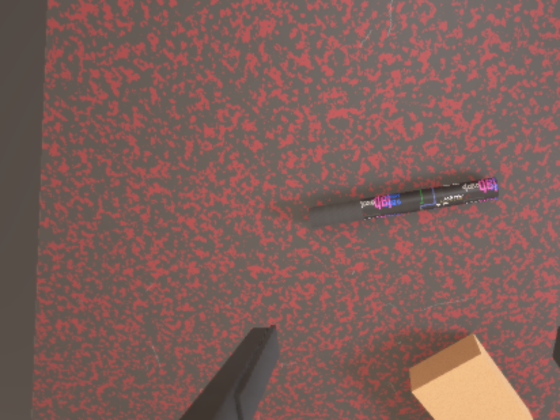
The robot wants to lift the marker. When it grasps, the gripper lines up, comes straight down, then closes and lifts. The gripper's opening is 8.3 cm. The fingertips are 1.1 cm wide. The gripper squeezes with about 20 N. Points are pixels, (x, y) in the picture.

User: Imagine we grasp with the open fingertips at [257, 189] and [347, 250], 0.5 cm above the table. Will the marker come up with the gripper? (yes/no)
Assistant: no
